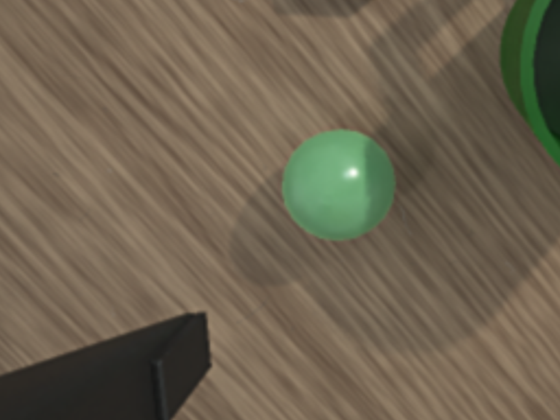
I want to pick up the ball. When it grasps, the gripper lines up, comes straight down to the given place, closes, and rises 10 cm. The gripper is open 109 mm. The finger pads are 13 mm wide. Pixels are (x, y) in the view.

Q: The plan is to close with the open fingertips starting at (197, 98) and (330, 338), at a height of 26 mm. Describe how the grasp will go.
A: The fingers miss it, and close on air.
